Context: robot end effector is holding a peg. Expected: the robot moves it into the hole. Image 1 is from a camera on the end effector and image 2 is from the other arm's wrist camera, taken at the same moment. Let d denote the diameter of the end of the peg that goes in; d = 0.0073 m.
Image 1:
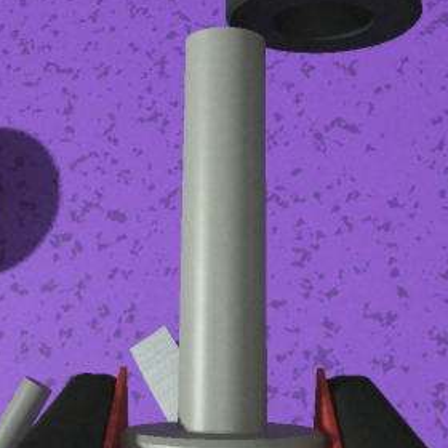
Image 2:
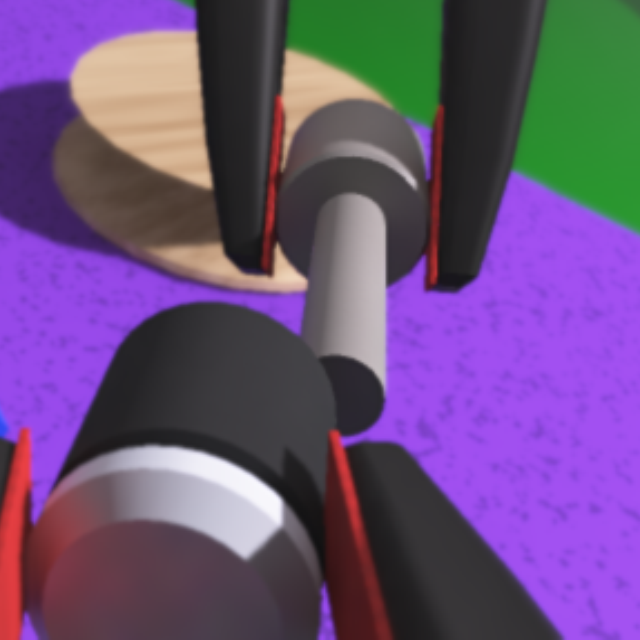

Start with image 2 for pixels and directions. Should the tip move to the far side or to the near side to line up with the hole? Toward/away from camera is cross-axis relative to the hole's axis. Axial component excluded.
far side
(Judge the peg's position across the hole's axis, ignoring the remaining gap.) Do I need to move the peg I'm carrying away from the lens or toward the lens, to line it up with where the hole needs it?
I need to move it away from the lens.
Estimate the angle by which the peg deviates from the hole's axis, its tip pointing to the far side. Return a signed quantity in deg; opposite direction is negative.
+1
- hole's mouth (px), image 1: [322, 21]
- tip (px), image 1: [225, 42]
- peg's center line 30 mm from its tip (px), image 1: [222, 381]
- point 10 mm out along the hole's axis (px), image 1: [324, 125]
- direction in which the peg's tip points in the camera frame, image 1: [0.01, -0.97, 0.25]
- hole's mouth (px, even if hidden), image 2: [218, 405]
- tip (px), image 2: [337, 396]
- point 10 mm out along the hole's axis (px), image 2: [234, 343]
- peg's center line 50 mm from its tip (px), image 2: [355, 171]
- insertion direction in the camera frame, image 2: [-0.20, 0.27, -0.94]
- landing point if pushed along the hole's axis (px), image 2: [336, 412]
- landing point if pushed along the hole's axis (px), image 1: [225, 18]
